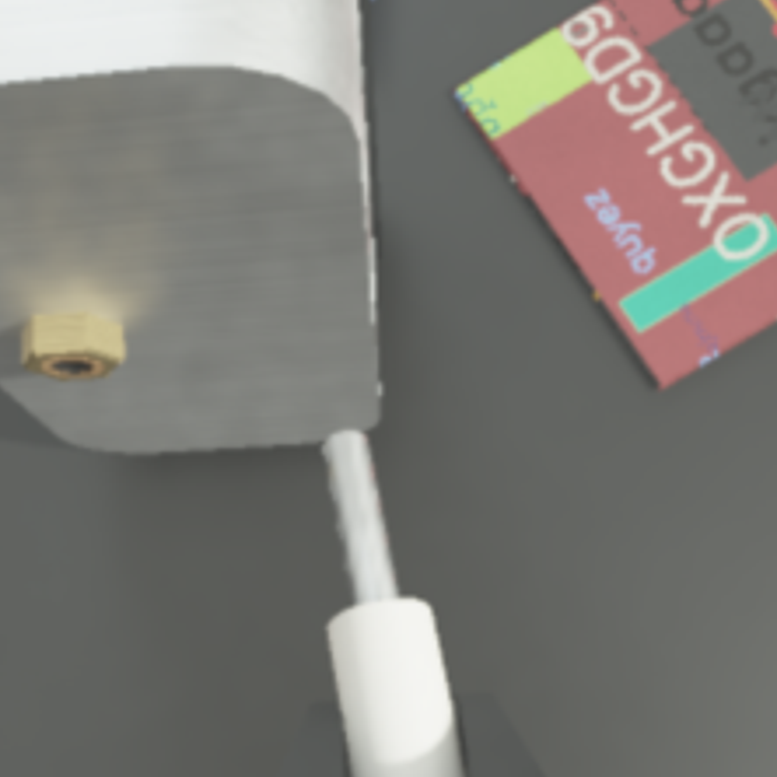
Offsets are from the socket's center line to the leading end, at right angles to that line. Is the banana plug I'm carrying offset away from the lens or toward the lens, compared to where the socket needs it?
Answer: It's offset toward the lens.
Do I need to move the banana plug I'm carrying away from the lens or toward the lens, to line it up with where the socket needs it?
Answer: I need to move it away from the lens.
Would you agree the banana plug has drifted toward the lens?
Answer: Yes
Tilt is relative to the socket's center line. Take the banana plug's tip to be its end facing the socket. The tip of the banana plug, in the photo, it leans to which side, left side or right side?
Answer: left
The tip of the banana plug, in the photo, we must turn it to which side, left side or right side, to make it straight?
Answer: right
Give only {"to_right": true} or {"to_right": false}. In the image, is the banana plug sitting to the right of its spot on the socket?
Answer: {"to_right": true}
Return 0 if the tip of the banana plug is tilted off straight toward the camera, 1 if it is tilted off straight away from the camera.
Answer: 1
